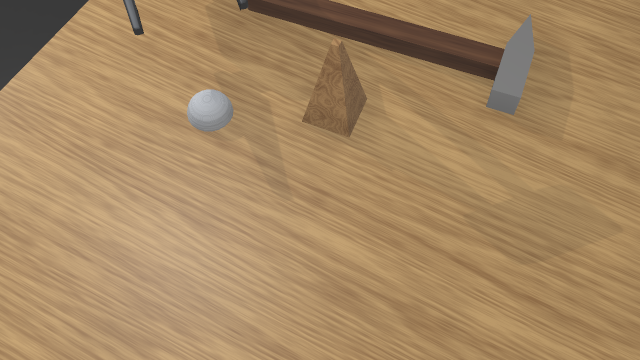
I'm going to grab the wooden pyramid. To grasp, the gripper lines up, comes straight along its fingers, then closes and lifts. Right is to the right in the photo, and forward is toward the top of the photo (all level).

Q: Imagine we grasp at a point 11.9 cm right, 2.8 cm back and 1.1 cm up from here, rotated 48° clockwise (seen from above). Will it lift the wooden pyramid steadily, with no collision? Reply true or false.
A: false
